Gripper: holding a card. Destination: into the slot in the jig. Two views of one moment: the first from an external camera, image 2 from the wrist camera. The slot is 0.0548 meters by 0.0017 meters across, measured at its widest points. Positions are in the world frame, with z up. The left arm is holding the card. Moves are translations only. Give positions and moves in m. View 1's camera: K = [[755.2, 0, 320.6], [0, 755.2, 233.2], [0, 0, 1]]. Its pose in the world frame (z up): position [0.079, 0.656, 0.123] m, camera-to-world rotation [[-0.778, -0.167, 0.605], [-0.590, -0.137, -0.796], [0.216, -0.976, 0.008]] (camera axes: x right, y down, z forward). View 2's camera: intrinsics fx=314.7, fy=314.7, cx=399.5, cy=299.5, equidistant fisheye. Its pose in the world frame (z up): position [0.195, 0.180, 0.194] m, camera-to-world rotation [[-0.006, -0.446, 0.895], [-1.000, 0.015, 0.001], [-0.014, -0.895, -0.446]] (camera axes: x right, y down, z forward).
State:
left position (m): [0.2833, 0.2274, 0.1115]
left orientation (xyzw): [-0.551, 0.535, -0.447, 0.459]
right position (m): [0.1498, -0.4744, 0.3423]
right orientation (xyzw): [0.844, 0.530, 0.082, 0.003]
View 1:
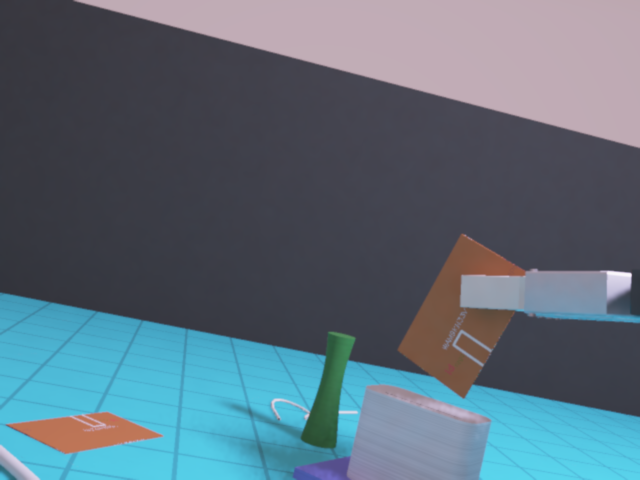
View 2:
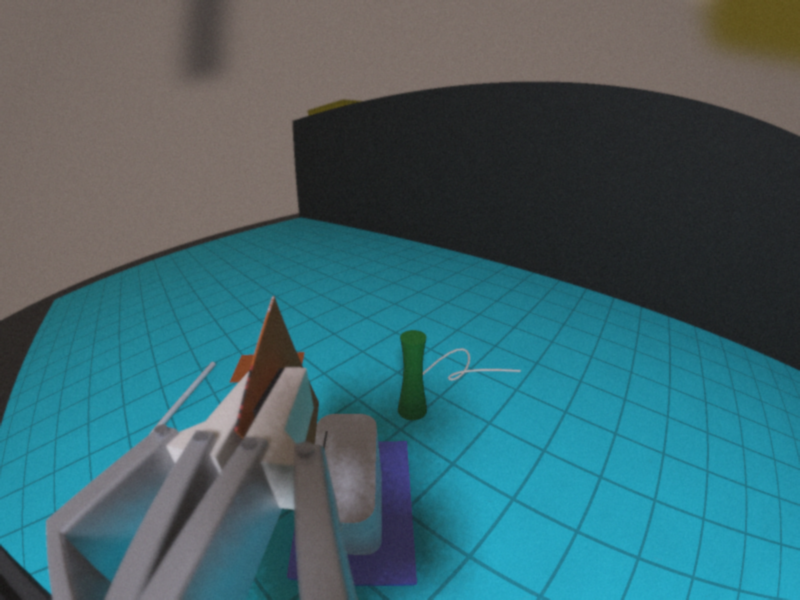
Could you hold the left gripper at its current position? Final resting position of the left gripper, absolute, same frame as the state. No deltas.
[0.2833, 0.2274, 0.1115]
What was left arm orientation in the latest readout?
[-0.551, 0.535, -0.447, 0.459]
